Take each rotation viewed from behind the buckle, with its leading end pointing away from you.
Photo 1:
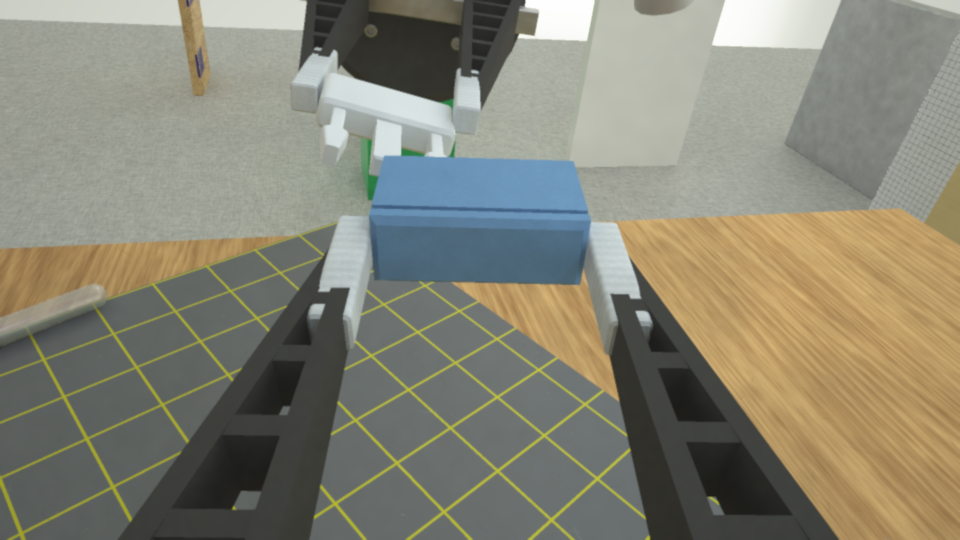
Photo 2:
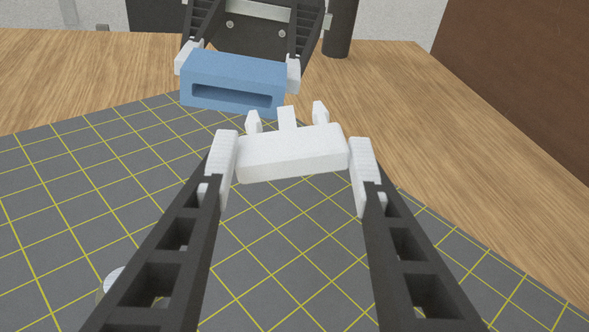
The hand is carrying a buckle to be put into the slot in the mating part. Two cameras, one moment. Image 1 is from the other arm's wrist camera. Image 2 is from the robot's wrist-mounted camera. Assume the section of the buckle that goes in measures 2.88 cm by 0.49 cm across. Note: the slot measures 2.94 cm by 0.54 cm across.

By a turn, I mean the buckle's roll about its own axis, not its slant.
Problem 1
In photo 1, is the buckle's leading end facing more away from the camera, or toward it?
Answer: toward

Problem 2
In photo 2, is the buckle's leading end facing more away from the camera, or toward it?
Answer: away

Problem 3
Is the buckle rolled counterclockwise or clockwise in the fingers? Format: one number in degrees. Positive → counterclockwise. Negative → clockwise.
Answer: 10

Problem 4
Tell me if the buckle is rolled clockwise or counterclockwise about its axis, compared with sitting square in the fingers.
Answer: counterclockwise
